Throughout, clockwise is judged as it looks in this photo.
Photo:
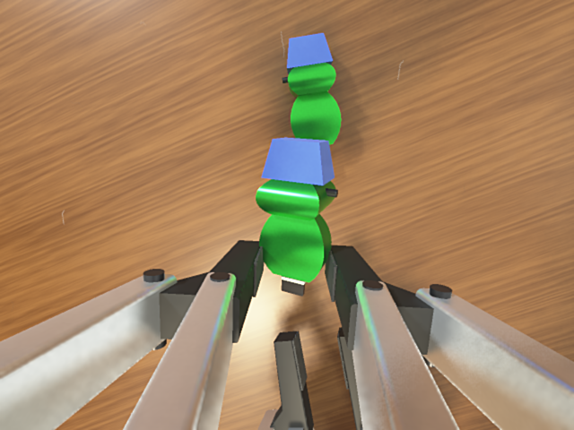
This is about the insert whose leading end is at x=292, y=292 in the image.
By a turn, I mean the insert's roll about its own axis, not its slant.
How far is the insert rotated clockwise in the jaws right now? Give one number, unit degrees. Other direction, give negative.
+20
